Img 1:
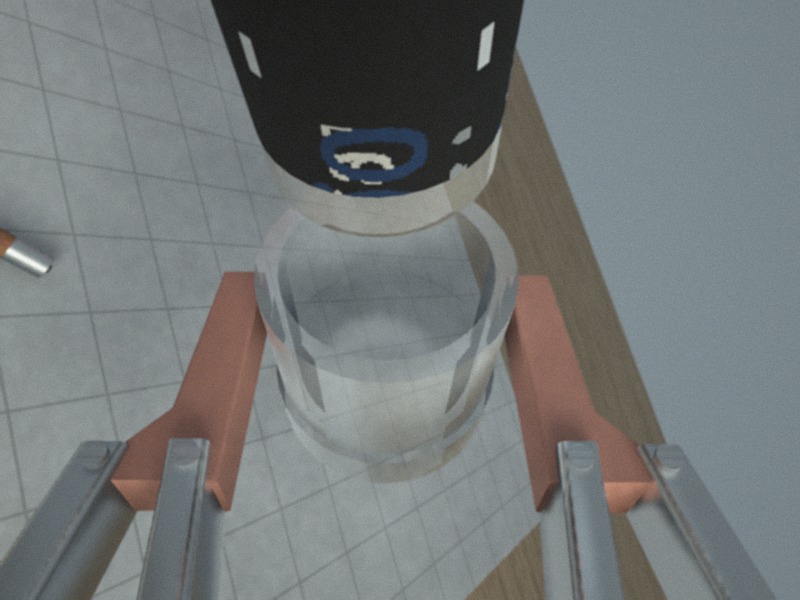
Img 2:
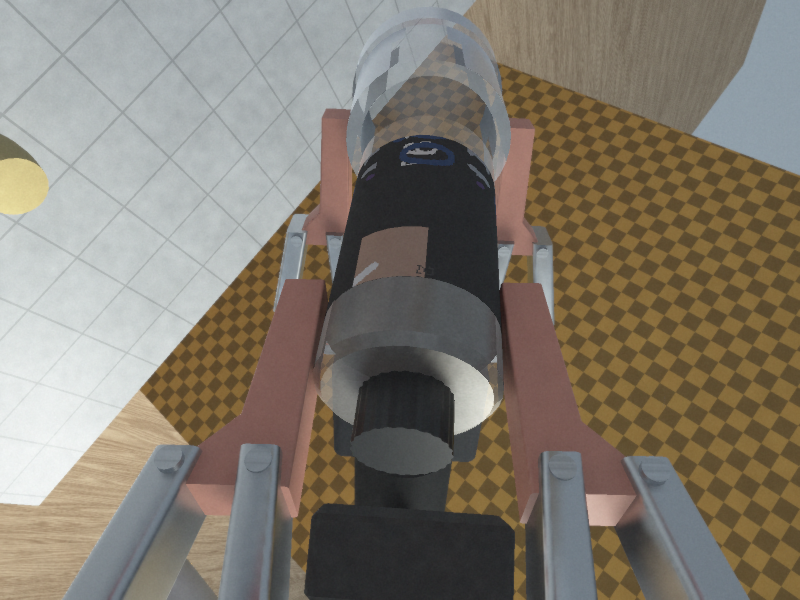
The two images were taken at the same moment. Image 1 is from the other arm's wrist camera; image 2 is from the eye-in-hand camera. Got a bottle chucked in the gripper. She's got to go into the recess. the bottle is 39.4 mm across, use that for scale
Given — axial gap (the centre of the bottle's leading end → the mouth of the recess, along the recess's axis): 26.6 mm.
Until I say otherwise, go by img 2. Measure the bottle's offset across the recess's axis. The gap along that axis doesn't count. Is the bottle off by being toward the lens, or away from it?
Toward the lens, 4.1 mm.
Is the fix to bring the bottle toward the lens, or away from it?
Away from the lens, 4.1 mm.
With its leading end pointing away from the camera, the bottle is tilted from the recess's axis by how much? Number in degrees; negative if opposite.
-7
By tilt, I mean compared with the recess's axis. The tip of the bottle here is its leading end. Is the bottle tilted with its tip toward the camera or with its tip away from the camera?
It's tilted 7° with its tip toward the camera.
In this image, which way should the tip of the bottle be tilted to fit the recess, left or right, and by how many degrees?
Left, 4 degrees
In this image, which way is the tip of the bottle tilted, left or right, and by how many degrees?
Right, 4 degrees
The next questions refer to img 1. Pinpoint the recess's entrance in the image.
(387, 264)
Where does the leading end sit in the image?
(382, 151)
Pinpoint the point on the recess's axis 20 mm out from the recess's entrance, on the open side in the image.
(388, 195)
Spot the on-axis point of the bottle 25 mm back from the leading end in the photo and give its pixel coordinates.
(372, 20)
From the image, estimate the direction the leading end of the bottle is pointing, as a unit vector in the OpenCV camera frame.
[0.03, 0.48, 0.88]
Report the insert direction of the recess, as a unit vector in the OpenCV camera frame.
[-0.03, 0.58, 0.82]
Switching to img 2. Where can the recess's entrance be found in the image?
(428, 144)
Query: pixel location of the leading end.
(426, 172)
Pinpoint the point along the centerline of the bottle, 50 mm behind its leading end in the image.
(415, 297)
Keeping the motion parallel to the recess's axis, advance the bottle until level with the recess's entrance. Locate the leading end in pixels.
(425, 133)
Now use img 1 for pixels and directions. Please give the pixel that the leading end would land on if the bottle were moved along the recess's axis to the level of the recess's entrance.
(382, 250)
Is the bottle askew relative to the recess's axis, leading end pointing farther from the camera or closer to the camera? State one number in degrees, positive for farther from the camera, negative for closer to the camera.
7
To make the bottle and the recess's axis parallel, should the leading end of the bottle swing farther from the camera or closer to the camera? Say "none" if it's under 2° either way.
Closer
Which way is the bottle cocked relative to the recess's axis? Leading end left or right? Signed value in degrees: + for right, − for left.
3
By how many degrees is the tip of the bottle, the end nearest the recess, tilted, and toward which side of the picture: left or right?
3° to the right
